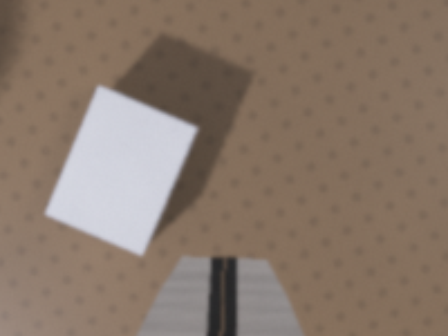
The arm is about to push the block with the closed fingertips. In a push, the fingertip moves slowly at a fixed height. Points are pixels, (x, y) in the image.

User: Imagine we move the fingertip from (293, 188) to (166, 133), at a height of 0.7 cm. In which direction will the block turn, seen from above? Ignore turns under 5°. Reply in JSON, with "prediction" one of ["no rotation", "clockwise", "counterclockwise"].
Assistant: {"prediction": "counterclockwise"}
